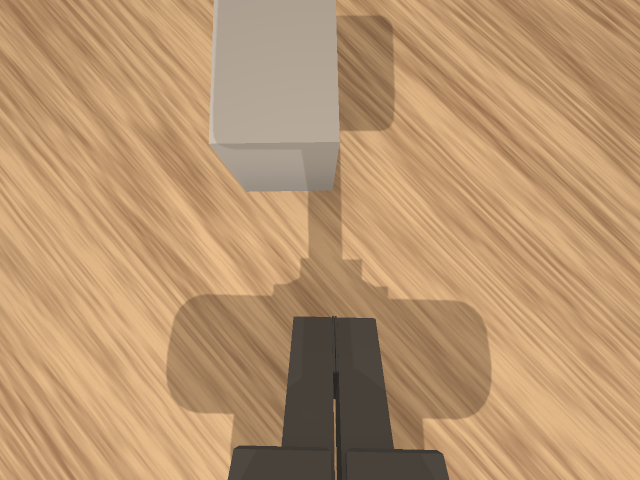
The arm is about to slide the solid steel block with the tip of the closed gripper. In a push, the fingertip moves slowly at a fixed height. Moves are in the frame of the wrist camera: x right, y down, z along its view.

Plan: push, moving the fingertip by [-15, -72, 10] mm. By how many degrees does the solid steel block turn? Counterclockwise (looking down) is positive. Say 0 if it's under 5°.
0
